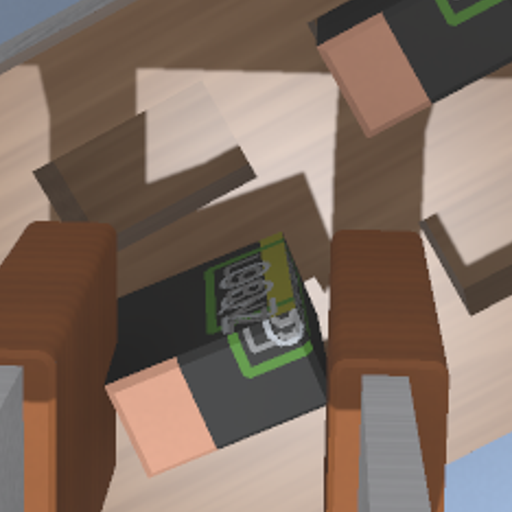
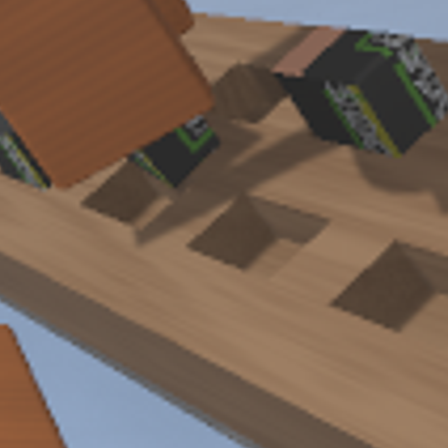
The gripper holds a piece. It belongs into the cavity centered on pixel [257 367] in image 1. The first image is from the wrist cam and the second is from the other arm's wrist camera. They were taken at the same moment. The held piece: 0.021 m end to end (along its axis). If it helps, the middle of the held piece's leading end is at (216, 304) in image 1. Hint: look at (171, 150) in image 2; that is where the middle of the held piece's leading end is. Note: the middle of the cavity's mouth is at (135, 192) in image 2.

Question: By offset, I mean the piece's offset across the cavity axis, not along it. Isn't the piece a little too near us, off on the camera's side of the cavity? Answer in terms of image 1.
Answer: Yes
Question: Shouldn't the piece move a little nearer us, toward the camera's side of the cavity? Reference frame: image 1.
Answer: No
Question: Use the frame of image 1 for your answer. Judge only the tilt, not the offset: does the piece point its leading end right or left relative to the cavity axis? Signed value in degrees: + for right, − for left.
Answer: -6
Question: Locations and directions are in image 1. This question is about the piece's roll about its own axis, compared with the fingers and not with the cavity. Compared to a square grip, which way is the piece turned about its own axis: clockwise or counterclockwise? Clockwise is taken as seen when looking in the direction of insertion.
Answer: counterclockwise
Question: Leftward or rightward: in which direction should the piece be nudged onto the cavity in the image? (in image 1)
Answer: Rightward
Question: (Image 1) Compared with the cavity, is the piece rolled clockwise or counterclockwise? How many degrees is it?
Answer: 7° clockwise
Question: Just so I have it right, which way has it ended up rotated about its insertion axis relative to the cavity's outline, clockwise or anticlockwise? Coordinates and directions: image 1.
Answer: Clockwise
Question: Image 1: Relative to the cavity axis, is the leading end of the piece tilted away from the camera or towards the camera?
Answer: towards
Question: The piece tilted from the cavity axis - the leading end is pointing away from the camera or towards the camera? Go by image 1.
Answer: towards
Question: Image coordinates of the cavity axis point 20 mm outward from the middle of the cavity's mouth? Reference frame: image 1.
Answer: (247, 450)
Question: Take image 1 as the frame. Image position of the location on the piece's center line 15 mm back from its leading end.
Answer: (219, 367)
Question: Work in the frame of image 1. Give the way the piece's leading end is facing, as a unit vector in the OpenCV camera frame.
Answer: [-0.10, -0.22, 0.97]
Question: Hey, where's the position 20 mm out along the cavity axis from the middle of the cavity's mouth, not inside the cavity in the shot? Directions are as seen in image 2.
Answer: (69, 98)
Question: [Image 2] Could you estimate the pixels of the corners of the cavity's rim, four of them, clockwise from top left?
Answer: (78, 204), (131, 157), (197, 178), (141, 229)
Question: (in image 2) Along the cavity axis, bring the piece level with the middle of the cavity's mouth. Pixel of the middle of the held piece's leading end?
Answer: (174, 156)
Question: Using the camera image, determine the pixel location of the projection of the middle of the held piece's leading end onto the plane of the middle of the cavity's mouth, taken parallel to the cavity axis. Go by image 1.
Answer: (217, 300)
